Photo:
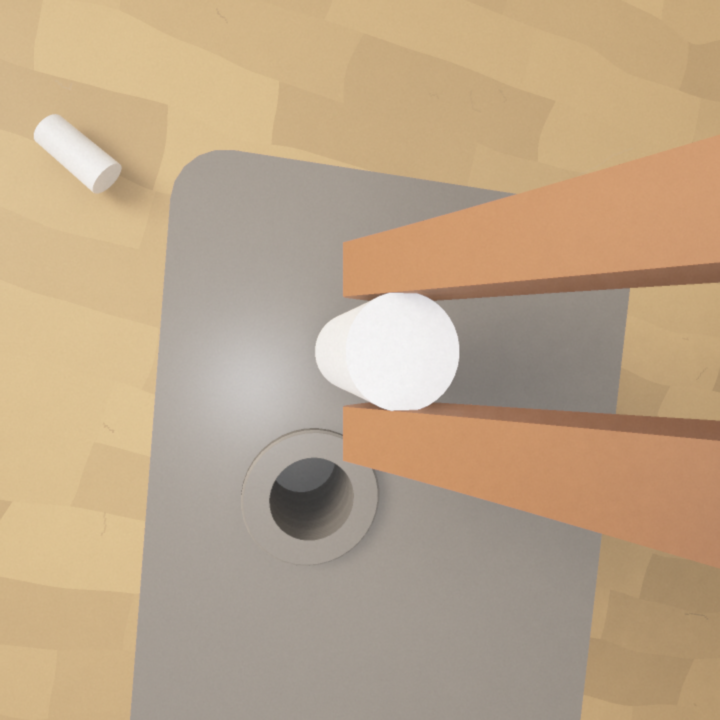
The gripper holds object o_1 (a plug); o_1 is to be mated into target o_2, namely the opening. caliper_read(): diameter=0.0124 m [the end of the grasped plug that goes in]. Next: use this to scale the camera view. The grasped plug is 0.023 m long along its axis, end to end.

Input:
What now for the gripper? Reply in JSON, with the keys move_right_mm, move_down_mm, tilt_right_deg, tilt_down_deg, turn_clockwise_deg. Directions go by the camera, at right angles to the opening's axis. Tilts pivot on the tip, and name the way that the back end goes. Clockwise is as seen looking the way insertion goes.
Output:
{"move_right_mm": -6.3, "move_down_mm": 23.3, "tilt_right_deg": -5, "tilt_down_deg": 3, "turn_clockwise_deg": 0}
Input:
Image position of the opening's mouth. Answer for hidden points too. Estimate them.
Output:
[312, 499]
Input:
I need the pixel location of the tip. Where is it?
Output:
[353, 351]
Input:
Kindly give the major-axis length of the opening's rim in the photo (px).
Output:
86 px
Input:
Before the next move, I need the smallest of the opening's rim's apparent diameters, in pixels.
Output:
81 px
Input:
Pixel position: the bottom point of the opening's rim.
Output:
[312, 540]
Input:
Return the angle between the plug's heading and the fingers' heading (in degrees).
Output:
38°
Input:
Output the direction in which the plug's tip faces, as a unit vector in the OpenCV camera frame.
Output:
[-0.26, 0.00, 0.97]
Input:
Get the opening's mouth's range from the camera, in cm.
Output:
8.4 cm
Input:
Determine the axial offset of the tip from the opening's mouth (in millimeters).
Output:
1.8 mm
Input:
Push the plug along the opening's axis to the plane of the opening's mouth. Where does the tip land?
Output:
[351, 350]
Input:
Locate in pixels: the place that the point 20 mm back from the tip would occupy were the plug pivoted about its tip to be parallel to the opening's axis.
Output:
[381, 361]
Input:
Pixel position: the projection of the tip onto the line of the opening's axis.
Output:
[313, 503]
